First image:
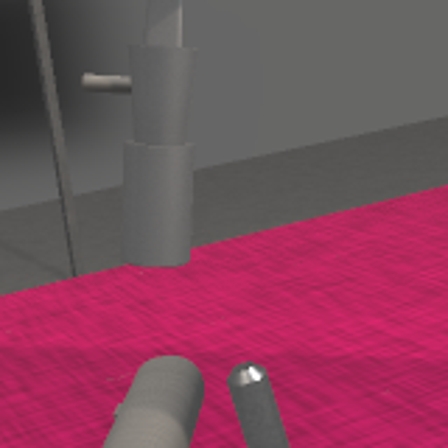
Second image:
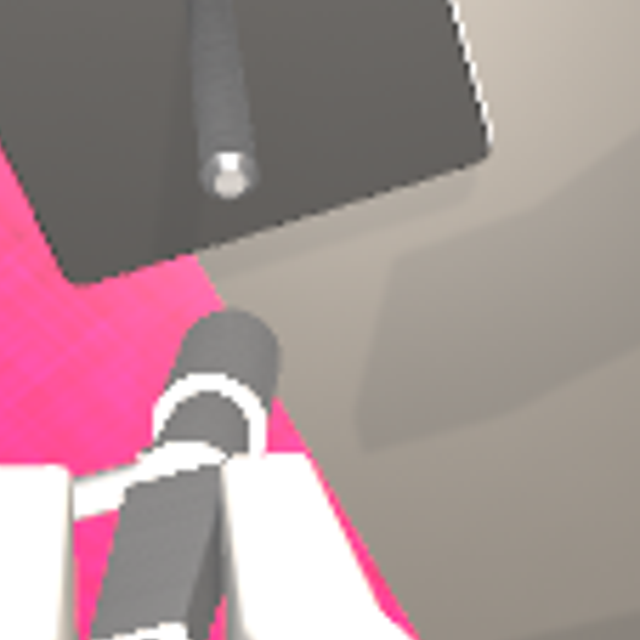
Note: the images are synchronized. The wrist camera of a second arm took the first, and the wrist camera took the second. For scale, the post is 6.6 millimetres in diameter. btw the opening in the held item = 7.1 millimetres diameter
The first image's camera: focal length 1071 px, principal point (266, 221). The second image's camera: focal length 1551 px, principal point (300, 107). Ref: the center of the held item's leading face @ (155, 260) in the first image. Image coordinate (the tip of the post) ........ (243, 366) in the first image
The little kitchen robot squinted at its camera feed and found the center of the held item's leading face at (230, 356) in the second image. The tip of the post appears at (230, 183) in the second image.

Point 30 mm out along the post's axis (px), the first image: (187, 189)
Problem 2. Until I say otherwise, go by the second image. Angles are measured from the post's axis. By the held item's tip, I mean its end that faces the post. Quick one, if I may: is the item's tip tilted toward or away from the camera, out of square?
Away
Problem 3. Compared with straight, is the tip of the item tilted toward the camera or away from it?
The tip is tilted 18° away from the camera.
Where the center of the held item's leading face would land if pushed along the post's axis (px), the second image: (219, 250)
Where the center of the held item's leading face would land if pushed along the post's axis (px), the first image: (191, 372)
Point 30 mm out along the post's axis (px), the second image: (251, 347)
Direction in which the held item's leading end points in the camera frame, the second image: [0.07, -0.22, 0.97]
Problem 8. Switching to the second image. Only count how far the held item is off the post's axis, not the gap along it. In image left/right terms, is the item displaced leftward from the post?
Yes
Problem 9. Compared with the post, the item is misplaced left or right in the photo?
Left
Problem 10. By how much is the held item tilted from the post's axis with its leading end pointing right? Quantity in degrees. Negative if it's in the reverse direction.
8
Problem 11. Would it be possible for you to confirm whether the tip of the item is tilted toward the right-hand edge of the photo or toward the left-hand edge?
It is tilted toward the right-hand edge.
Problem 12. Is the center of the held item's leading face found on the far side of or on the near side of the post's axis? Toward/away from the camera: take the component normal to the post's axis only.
Far side
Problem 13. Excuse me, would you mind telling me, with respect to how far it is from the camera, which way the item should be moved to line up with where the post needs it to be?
Nearer the camera
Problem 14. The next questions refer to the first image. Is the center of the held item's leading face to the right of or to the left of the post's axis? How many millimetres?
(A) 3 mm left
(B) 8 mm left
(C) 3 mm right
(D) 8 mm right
B
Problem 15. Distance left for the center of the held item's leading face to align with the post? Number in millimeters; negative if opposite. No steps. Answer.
-8
